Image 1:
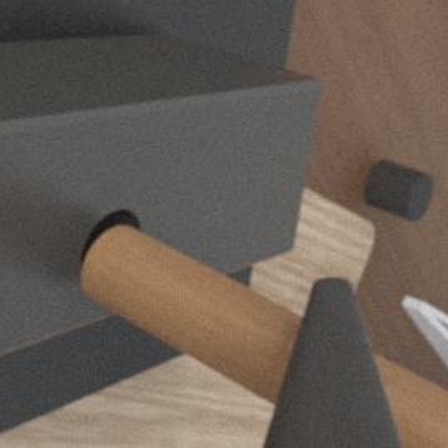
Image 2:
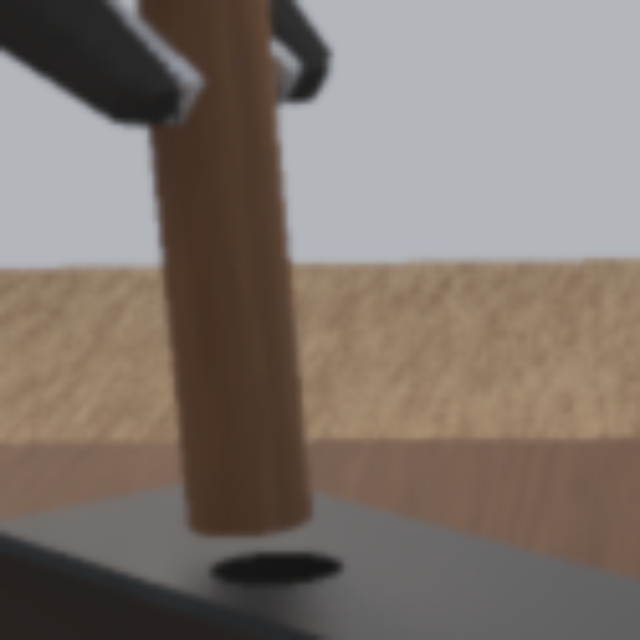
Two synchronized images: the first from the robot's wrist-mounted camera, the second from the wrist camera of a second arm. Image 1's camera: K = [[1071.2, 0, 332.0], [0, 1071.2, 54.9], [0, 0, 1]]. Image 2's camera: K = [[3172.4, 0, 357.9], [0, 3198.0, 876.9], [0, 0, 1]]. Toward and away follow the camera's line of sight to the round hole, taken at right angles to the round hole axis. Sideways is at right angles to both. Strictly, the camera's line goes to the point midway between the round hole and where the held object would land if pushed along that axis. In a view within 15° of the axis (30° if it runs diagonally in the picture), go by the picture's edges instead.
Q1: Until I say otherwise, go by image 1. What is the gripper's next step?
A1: Swing the gripped round peg's tail end 3° toward the top of the picture, pivoting on its leading end. Shift the gripped round peg 0.0018 m toward the top of the picture and 0.0032 m away from the viewer. Then slide it straight in.
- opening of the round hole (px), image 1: (112, 248)
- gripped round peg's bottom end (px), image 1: (111, 262)
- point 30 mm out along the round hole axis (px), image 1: (270, 321)
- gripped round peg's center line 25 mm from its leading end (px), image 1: (241, 334)
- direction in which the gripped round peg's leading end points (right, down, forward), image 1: [-0.80, -0.28, 0.53]
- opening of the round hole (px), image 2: (276, 568)
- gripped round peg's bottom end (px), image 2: (250, 521)
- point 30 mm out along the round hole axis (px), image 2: (263, 233)
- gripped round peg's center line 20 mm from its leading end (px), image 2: (229, 301)
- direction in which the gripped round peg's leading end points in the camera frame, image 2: [0.08, 0.93, 0.35]
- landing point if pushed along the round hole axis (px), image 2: (252, 561)
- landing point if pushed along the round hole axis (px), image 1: (93, 254)
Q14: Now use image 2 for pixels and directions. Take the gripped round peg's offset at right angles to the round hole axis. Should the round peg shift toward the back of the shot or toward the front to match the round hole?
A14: Toward the front
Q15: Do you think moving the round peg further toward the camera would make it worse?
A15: No
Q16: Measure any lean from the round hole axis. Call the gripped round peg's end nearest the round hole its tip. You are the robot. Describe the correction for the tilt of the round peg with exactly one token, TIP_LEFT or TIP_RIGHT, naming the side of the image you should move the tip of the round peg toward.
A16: TIP_LEFT
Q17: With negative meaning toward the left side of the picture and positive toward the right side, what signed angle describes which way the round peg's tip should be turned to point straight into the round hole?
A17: -3°
